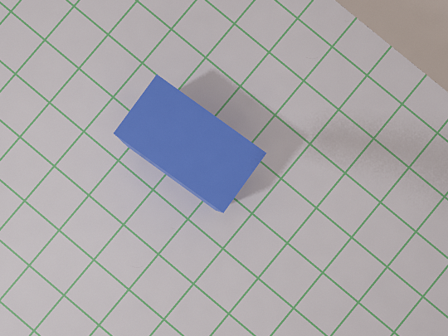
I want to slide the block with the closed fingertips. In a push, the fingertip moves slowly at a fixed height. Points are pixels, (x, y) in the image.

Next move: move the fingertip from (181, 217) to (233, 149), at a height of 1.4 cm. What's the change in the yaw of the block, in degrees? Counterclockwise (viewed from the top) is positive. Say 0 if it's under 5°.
52
